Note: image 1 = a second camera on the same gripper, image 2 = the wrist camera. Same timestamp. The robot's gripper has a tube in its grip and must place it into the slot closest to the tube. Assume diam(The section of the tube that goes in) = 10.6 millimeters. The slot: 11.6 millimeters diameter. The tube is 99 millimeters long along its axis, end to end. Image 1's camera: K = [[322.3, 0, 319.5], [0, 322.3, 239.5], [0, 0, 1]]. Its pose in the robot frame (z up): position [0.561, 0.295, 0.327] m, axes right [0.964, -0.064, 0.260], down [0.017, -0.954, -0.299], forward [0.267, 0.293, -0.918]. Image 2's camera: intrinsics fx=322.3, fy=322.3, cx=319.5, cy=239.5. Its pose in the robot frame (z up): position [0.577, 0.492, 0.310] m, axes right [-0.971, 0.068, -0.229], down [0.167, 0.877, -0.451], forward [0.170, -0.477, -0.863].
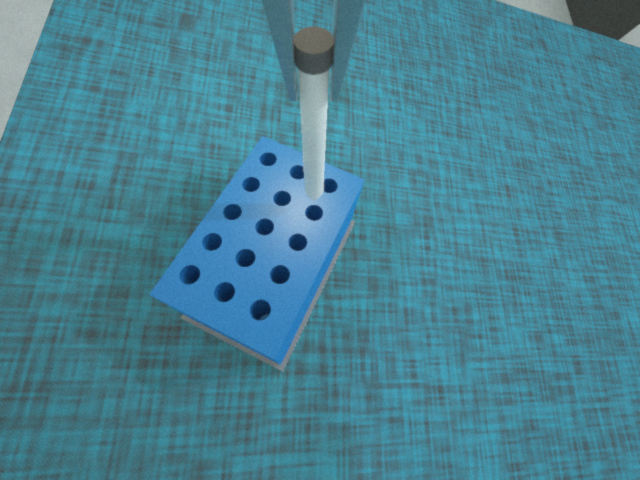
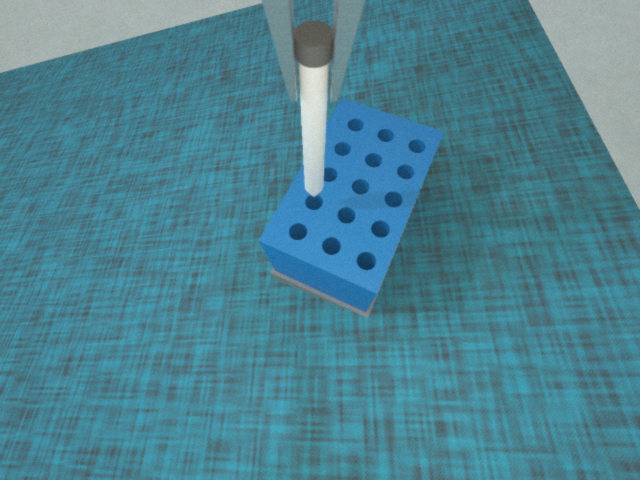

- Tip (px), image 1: (314, 198)
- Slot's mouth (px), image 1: (314, 212)
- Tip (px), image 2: (314, 194)
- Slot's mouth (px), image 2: (313, 202)
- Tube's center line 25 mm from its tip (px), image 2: (314, 170)
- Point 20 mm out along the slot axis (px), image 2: (312, 185)
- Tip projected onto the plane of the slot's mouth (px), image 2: (315, 205)
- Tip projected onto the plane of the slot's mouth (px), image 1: (313, 209)

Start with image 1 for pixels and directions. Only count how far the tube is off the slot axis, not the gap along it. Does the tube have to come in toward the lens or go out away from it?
in

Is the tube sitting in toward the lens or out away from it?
out

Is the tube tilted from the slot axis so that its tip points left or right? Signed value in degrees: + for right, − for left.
3

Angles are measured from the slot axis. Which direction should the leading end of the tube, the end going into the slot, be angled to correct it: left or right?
left

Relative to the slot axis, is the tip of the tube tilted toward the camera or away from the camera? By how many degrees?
1 degree away

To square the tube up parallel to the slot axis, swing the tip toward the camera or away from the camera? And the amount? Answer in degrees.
1 degree toward
